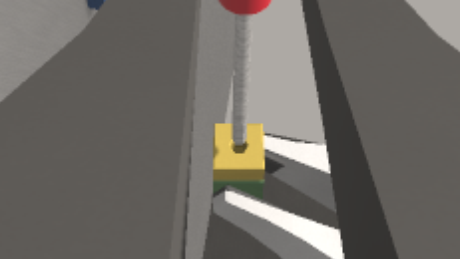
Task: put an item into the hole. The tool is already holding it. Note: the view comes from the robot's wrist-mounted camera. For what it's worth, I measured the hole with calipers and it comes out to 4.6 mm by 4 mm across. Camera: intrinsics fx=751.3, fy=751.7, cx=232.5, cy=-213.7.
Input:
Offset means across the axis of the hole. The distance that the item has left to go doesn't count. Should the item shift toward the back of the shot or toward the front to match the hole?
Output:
Toward the back
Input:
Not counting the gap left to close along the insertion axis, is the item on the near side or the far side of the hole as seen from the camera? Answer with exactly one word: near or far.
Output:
near
